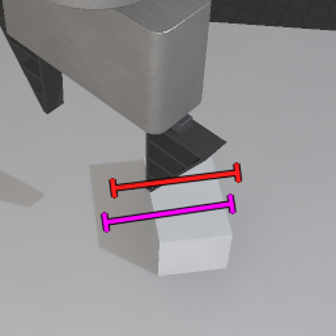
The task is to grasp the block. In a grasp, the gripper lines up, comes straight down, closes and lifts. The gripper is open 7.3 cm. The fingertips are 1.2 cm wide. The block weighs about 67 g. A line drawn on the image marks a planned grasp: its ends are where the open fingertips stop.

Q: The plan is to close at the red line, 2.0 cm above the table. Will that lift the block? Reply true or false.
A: true
